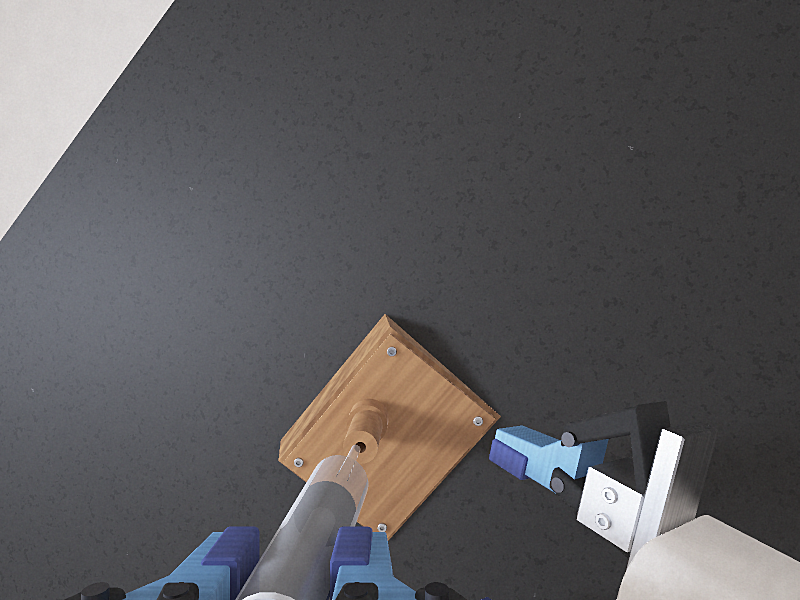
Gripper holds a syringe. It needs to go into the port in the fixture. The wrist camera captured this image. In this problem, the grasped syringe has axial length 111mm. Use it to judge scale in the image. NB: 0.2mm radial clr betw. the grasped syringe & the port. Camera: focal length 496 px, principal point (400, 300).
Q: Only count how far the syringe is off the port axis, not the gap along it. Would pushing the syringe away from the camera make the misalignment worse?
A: No
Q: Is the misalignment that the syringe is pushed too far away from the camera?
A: No
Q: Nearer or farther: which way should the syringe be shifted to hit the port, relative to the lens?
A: Farther
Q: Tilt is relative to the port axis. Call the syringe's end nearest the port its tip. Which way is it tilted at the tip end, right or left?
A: right
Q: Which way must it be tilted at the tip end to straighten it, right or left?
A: left
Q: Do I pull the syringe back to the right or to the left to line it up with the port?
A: right
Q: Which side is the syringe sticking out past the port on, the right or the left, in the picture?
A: left
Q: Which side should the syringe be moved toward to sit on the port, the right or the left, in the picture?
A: right
